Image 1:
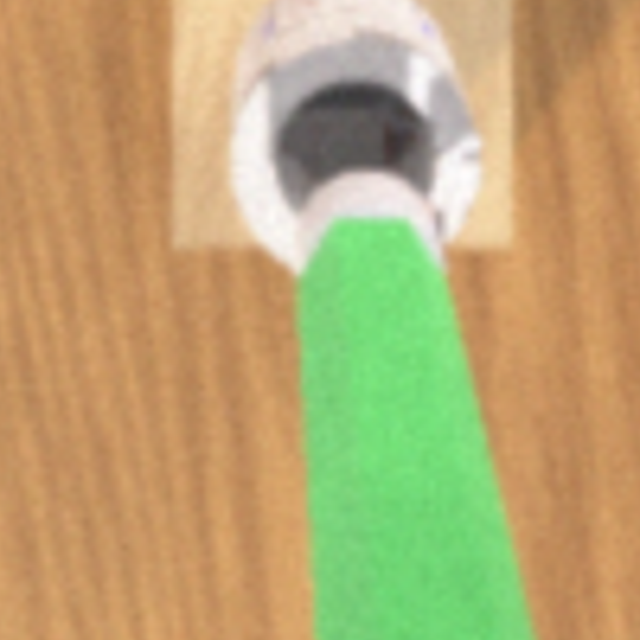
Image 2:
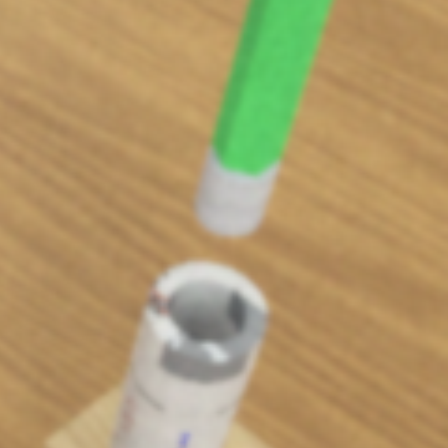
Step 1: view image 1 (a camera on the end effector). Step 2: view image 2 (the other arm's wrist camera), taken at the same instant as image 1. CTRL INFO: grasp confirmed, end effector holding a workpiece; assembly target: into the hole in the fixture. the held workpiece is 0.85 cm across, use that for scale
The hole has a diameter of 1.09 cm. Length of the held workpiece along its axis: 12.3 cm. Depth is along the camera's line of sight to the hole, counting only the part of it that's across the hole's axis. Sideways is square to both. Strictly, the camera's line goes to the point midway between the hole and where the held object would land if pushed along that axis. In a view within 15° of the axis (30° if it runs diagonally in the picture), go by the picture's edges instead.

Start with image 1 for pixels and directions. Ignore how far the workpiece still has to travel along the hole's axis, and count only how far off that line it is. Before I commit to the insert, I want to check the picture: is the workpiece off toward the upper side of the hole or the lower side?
It's off toward the lower side in the picture.

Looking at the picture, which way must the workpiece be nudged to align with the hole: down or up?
Up

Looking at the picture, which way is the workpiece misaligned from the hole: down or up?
Down
